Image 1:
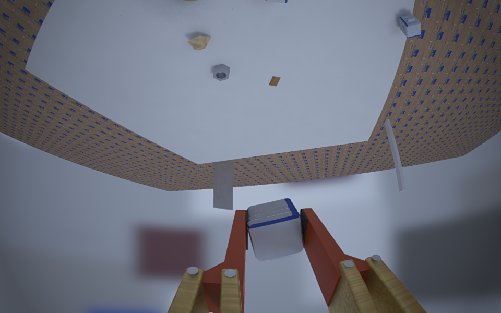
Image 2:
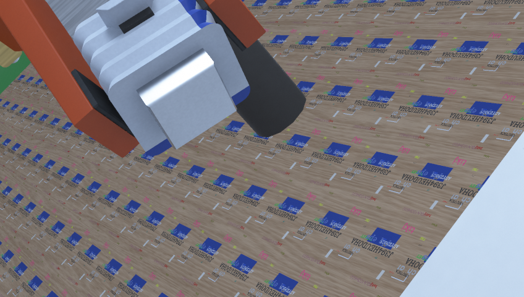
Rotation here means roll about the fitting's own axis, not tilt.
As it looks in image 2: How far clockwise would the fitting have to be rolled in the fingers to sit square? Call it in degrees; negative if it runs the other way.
-13
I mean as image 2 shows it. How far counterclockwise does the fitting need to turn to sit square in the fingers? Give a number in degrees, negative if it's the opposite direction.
13
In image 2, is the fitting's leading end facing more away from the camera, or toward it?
Toward
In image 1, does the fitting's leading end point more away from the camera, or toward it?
Away
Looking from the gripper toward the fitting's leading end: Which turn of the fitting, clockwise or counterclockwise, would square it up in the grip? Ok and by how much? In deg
Clockwise, 13 degrees
